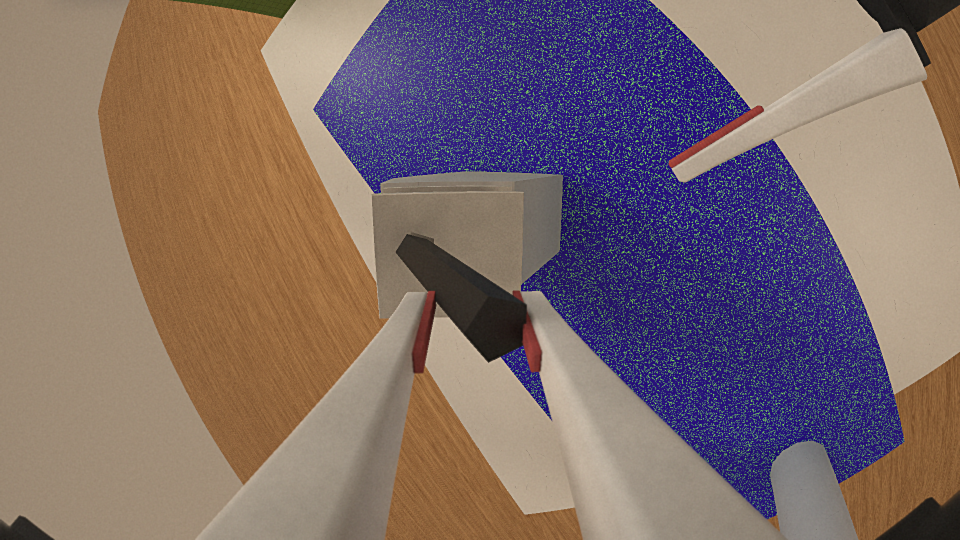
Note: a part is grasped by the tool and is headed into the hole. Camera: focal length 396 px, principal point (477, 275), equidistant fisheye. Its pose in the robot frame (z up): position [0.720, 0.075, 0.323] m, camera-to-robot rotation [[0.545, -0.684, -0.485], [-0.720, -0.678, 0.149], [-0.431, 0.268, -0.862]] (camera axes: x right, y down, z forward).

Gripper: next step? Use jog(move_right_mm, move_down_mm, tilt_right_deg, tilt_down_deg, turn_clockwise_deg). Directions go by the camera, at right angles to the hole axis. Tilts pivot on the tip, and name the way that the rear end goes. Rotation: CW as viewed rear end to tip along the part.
jog(1.9, 1.3, -16, 3, 0)
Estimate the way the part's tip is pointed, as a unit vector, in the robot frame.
[-0.47, 0.53, -0.70]
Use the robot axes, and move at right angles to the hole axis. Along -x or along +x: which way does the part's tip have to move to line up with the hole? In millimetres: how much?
0.1 mm -x
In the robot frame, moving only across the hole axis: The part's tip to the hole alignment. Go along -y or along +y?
-y
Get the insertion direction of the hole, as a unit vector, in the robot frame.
[-0.30, 0.40, -0.87]
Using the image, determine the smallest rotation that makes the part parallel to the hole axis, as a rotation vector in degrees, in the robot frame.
[-11, -12, -2]
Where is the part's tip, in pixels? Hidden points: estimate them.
(413, 250)
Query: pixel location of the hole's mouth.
(418, 250)
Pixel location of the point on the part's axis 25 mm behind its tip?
(425, 261)
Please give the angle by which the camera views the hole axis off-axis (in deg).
14
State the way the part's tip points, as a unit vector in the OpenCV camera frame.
[-0.34, -0.23, 0.91]
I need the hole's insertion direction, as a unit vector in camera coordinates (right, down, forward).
[-0.07, -0.30, 0.95]
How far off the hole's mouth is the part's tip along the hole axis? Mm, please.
Can't tell exactly when looking along the axis: roughly 0 to 12 mm. A side view would help.
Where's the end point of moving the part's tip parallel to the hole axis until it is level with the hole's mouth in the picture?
(414, 247)
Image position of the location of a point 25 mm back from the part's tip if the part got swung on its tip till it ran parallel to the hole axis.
(407, 266)
